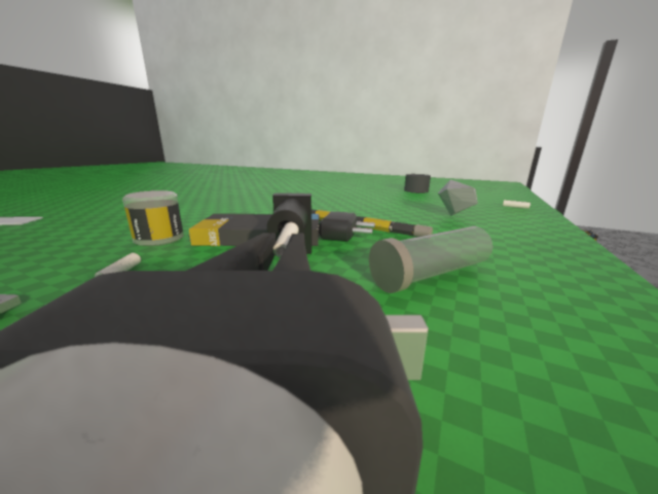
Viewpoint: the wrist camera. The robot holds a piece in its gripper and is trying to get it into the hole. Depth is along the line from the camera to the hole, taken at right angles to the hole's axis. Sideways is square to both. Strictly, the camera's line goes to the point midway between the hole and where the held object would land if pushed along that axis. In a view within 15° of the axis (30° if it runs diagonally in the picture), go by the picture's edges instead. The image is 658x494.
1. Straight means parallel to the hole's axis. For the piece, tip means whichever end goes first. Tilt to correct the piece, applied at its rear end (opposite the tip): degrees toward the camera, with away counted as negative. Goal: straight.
4°
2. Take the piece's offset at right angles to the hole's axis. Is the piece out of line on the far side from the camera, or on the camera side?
On the camera side, 3 mm.
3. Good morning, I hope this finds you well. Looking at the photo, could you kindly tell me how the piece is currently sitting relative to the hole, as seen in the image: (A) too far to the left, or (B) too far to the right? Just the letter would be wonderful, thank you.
B
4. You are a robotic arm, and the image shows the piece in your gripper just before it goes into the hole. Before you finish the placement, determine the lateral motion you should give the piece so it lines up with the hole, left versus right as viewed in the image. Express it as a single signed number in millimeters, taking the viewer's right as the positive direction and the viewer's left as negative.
-3 mm
